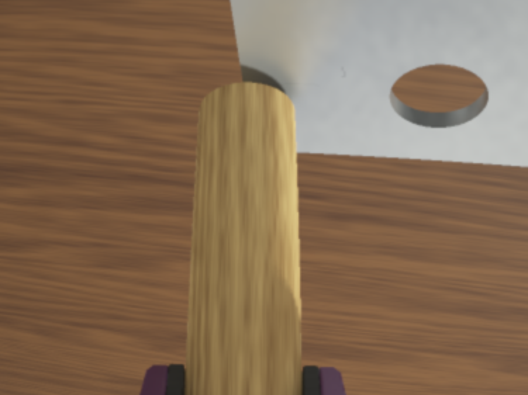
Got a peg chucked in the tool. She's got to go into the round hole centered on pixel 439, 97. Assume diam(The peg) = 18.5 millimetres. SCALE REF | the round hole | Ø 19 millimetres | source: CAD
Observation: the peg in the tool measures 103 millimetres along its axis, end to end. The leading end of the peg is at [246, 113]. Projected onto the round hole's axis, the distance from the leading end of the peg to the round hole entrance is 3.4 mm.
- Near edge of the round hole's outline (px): [446, 64]

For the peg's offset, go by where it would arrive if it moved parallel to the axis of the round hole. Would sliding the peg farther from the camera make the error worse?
Yes
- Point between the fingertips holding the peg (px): [243, 378]
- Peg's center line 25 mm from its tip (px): [245, 226]
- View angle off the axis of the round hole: 50 degrees

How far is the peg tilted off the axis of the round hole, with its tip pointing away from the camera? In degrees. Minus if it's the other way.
-1

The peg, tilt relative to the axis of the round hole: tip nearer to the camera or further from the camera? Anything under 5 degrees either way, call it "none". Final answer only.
none

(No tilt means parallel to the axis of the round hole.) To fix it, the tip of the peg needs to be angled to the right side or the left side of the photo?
It needs to be angled to the right side.

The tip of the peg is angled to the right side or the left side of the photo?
It is angled to the left side.
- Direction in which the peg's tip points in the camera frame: [0.01, -0.89, 0.46]
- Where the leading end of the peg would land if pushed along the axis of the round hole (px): [249, 99]
